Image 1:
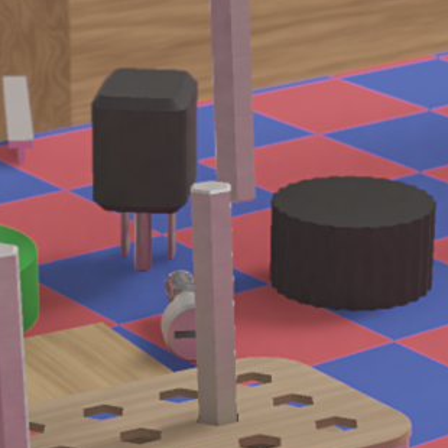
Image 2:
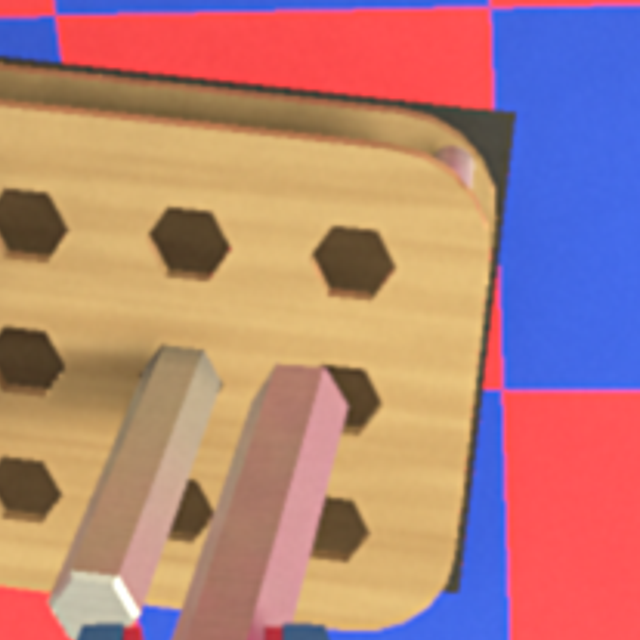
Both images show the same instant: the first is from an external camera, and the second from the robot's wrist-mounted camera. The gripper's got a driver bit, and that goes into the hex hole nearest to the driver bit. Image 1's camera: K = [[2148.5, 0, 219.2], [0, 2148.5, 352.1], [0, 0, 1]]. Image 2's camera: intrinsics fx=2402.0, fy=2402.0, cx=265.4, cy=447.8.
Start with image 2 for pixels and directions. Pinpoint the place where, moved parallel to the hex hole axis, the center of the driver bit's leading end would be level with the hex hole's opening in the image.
[347, 234]

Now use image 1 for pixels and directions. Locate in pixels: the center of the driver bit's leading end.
[236, 198]

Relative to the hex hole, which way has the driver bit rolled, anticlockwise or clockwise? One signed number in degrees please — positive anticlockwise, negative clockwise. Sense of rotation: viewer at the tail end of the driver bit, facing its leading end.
4

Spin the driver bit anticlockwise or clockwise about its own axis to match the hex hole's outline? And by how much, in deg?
4° clockwise

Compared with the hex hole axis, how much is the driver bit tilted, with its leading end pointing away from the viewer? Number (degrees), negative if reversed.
0

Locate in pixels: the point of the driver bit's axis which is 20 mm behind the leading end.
[232, 106]

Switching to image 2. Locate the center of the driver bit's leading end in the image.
[300, 400]

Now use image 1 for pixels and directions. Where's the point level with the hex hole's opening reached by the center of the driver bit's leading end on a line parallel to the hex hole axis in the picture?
[241, 375]

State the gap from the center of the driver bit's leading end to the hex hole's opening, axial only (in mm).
40

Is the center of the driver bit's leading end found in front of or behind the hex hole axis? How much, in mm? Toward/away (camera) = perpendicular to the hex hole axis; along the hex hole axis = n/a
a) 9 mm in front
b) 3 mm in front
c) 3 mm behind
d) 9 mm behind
c

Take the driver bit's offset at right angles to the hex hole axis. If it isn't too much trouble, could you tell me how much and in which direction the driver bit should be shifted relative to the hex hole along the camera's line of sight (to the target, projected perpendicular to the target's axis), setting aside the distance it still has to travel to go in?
3 mm toward the camera

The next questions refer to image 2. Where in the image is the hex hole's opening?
[352, 263]

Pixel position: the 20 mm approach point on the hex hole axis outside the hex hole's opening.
[330, 341]

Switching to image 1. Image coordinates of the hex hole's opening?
[252, 379]

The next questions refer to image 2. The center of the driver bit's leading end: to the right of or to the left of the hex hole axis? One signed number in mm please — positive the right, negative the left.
-1

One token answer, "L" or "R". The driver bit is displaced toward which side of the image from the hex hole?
L
